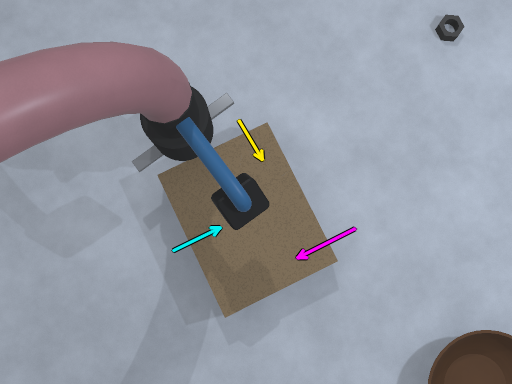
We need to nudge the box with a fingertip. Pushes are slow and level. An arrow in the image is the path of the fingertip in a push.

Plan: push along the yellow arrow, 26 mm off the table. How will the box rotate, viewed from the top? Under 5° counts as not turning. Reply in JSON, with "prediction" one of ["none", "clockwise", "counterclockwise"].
{"prediction": "clockwise"}
